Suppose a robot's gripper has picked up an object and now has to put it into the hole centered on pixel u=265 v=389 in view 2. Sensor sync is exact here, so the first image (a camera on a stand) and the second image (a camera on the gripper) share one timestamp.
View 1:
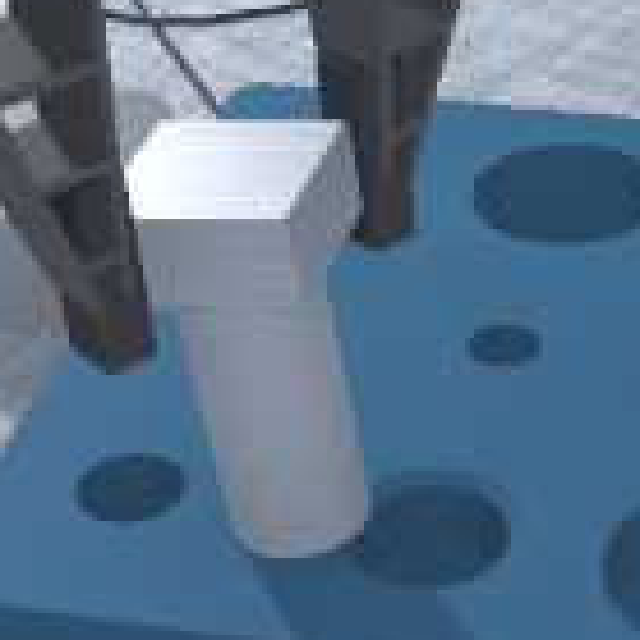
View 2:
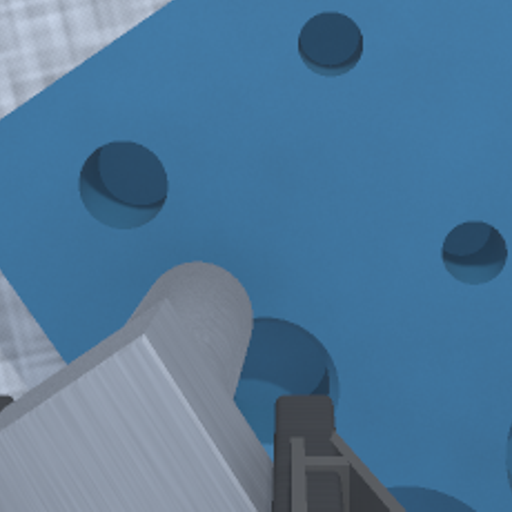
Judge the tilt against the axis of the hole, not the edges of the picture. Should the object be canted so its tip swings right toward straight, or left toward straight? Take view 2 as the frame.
Left

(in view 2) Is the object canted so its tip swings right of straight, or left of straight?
Right

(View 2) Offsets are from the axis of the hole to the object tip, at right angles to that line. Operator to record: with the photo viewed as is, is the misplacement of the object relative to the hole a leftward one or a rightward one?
Leftward

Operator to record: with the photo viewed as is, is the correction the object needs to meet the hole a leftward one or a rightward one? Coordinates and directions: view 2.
Rightward

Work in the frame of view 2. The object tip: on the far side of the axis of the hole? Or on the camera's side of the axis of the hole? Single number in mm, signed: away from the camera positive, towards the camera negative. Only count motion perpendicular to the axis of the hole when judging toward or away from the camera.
-12.4

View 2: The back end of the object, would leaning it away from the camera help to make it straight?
Yes
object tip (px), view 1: [302, 514]
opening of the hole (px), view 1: [428, 526]
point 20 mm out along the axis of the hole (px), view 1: [421, 427]
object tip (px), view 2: [197, 318]
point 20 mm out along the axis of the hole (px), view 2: [258, 452]
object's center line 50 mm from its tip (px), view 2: [134, 452]
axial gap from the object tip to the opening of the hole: 1.3 mm
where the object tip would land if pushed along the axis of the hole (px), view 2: [198, 315]
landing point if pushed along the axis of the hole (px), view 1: [303, 521]
